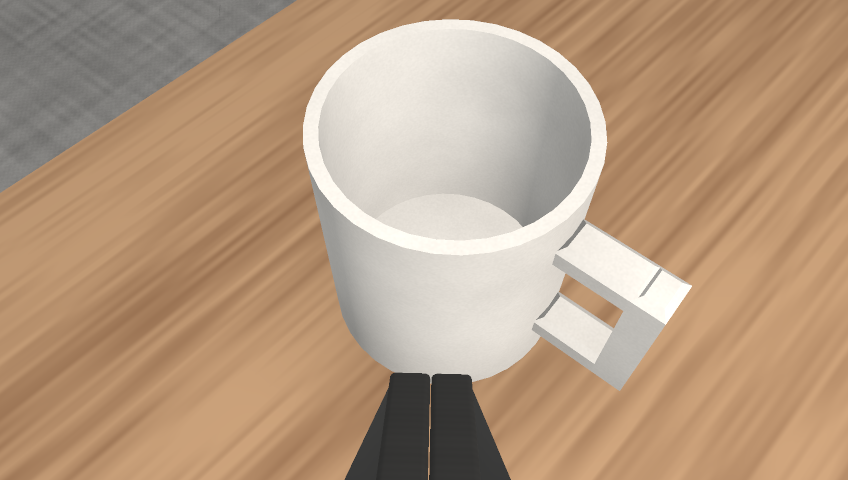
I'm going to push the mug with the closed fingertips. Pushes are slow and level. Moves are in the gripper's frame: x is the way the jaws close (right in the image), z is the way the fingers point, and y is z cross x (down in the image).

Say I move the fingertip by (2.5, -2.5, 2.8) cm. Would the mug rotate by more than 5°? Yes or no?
Yes

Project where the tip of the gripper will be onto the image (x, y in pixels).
(549, 234)

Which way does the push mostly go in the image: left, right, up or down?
up

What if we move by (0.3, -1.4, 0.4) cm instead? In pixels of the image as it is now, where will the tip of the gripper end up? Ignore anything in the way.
(449, 323)

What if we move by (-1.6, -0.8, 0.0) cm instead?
(348, 360)

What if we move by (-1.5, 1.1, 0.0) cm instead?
(352, 447)
